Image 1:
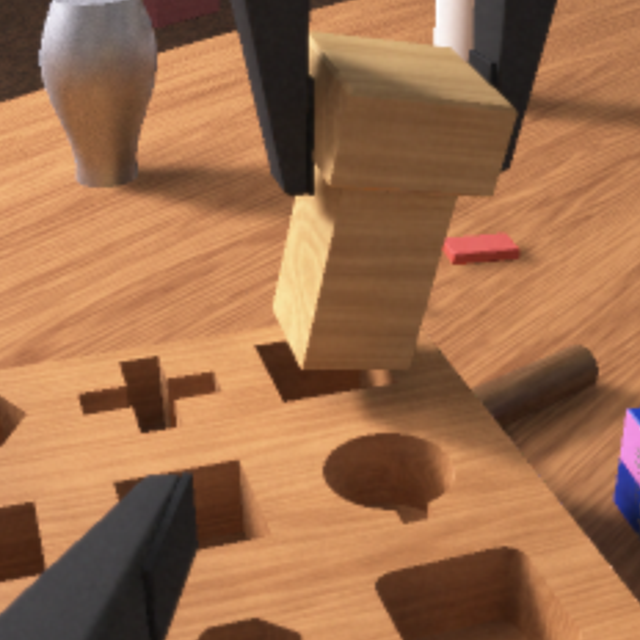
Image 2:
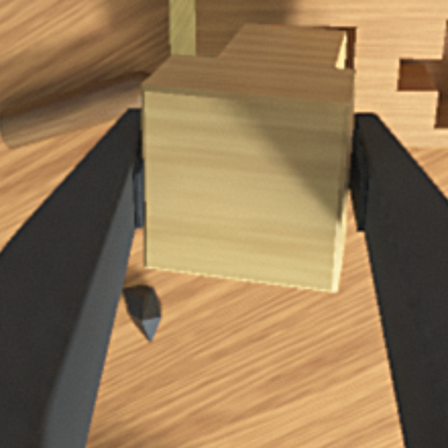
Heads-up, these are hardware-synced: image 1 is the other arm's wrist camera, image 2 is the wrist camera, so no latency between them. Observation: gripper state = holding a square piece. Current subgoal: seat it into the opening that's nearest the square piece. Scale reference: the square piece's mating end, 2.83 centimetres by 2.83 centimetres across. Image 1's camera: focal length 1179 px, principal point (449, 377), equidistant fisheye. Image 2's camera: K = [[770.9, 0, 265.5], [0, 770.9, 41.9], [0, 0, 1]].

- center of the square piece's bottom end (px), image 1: (339, 338)
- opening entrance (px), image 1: (323, 363)
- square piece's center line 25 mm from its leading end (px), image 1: (360, 252)
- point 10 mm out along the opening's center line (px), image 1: (323, 329)
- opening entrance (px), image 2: (302, 73)
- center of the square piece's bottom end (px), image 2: (293, 75)
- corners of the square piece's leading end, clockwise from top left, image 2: (245, 23), (346, 30), (340, 126), (243, 117)
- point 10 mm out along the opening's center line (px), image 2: (304, 87)
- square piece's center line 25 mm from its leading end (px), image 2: (279, 105)
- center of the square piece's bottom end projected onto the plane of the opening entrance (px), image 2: (292, 63)
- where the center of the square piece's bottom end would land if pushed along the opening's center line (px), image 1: (339, 367)
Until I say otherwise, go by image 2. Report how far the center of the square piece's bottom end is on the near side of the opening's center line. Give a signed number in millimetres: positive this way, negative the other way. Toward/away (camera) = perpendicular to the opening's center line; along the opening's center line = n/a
3.5
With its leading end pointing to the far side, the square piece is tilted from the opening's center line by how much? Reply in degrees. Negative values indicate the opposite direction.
7
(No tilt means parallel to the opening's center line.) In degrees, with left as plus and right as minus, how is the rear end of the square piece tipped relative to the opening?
+10°
